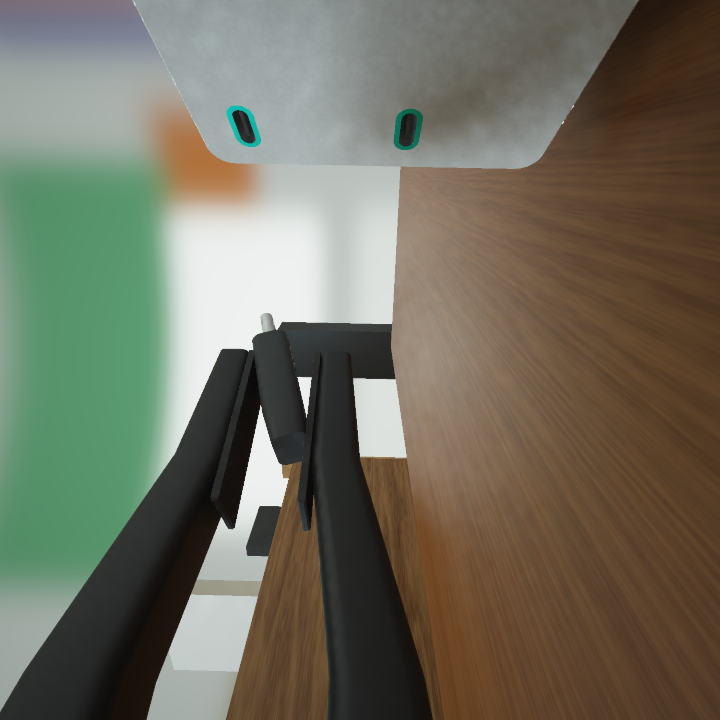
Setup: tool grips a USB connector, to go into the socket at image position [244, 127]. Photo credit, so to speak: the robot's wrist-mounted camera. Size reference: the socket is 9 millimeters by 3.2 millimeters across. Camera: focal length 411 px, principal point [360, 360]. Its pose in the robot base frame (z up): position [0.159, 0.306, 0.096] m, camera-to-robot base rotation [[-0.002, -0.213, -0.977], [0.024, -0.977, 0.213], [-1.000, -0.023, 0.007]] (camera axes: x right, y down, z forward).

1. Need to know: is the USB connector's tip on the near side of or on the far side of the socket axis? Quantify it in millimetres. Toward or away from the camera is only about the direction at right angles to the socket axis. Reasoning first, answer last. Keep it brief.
Tip at [269, 327], socket at [244, 127]
Gap along the axis ≈ 39.7 mm
Pushed straight in, it lands at [281, 163]
Its miss has a component of 27.5 px to the far side
Scale that way ≈ 3.13 px/mm
Offset = 27.5 / 3.13 = 8.8 mm
So: 8.8 mm to the far side
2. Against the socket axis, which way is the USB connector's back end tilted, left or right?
Right
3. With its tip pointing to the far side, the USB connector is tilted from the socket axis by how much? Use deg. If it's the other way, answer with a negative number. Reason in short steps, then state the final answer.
If it were straight, the USB connector would be seen about 74° from end-on
It's seen about 41° from end-on
Its back end leans 74 - 41 = 33° to the near side, so its tip points to the far side
So: 33
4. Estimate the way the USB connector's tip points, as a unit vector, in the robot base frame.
[-0.49, 0.82, 0.29]
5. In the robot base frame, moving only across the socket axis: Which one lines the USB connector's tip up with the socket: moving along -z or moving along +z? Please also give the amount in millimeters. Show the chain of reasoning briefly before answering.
Move right ≈ -8.4 mm, along [-0.28, 0.00, -0.96]
Move to the far side ≈ -8.8 mm, along [-0.96, 0.00, 0.28]
z: -8.4 × -0.96 + -8.8 × 0.28 = 5.6 mm
So: 5.6 mm +z
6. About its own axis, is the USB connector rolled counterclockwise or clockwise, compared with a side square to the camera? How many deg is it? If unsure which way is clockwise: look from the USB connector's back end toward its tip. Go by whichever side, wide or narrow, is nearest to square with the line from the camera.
4° counterclockwise
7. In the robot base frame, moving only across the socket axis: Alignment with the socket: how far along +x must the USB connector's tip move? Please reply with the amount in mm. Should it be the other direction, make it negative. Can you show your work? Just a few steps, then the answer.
Move right ≈ -8.4 mm, along [-0.28, 0.00, -0.96]
Move to the far side ≈ -8.8 mm, along [-0.96, 0.00, 0.28]
x: -8.4 × -0.28 + -8.8 × -0.96 = 10.8 mm
So: 10.8
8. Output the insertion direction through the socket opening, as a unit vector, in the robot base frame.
[0.00, 1.00, 0.00]
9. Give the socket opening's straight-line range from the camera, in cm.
10.1 cm
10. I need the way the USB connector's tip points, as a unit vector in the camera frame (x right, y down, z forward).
[-0.27, -0.70, 0.66]
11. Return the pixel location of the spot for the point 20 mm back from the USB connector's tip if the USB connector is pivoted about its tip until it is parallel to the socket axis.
[262, 422]
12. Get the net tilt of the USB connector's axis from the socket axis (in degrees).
35
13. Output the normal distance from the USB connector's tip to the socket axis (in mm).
12.2
